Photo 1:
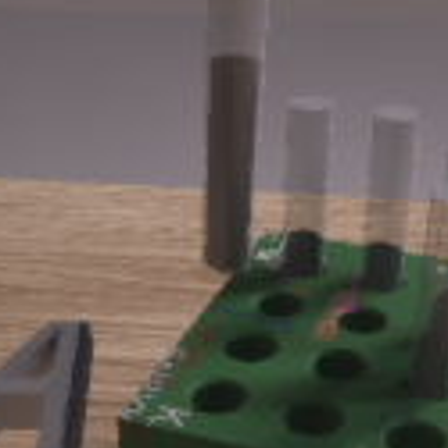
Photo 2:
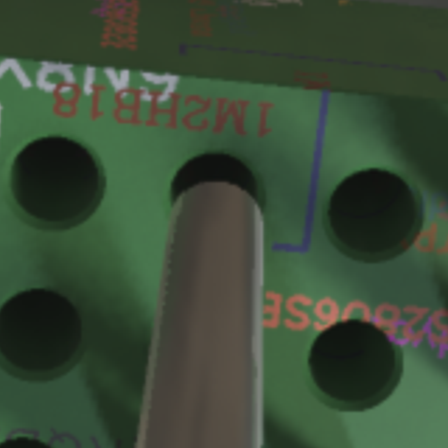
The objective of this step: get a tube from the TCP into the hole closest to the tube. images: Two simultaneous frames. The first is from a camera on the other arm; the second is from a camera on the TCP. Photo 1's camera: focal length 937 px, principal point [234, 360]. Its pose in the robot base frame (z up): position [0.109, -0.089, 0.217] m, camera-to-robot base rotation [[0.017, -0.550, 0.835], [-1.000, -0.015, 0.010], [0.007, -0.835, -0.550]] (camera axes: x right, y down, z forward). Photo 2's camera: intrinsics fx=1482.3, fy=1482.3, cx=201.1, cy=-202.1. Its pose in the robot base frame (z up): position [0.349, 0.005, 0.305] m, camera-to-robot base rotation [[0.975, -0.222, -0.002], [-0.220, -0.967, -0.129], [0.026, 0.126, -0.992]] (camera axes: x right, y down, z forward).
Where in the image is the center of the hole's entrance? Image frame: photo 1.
[249, 345]
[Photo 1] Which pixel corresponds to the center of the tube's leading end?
[226, 264]
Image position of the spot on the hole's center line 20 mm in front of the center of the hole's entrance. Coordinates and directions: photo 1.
[250, 285]
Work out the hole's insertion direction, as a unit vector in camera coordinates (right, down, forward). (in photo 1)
[-0.01, 0.84, 0.55]
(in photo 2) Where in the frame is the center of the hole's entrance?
[214, 197]
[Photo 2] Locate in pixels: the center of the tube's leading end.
[216, 222]
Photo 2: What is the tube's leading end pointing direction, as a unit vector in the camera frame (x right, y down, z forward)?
[0.04, -0.18, 0.98]
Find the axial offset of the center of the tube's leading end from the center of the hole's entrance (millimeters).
25.9
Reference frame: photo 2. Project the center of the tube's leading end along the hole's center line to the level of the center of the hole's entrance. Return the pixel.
[210, 157]
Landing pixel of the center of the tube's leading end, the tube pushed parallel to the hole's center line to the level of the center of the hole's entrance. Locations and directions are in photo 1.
[225, 343]
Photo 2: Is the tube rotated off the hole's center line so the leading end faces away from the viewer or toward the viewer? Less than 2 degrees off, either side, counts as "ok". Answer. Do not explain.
toward
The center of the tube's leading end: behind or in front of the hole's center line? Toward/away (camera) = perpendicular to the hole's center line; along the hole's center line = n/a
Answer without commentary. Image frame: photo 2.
in front
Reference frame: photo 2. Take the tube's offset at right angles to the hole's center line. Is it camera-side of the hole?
Yes.
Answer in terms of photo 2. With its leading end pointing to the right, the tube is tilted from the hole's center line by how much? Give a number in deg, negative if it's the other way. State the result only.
4
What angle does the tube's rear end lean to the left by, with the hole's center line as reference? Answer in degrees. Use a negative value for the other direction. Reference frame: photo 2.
4
